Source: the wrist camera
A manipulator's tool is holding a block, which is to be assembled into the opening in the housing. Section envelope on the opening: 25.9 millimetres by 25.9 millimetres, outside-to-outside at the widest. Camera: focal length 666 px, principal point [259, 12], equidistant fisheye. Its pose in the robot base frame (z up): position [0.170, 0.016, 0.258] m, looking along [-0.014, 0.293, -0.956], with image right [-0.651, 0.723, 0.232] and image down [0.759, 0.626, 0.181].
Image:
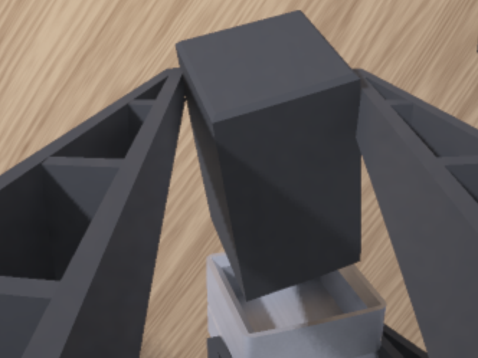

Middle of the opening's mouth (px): [292, 281]
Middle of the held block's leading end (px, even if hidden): [283, 242]
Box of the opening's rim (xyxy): [221, 243, 369, 326]
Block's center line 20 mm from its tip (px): [275, 177]
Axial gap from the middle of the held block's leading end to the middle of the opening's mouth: 11.2 mm
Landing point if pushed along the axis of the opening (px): [281, 284]
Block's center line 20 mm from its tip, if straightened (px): [286, 160]

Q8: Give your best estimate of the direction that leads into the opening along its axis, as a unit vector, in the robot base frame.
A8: [0.75, 0.66, -0.03]

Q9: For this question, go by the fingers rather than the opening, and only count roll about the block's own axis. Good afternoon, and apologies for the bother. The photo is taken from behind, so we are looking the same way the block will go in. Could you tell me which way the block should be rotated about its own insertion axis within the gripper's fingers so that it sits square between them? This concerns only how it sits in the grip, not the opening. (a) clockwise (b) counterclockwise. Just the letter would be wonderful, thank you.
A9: a

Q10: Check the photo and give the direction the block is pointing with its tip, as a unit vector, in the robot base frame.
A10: [0.58, 0.76, -0.30]

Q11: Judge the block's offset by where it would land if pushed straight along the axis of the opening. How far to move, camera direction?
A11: 1.2 mm away from the camera.

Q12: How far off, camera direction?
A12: 1.2 mm too close to the camera.

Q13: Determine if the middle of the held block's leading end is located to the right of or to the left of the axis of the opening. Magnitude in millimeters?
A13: 2.4 mm left

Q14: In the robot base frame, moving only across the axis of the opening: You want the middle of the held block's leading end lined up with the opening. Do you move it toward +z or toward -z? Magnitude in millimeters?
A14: 0.5 mm -z

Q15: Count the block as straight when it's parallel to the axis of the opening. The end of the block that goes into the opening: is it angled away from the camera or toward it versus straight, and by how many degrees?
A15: Away from the camera, 17.8°

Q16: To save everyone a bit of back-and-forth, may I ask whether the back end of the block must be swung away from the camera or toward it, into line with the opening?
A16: Away

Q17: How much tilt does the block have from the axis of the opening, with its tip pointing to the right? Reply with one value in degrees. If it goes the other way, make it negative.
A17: +5.4

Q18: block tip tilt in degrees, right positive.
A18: 5.4

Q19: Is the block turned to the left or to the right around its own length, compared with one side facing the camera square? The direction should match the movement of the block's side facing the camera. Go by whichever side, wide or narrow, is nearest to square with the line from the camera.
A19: Right
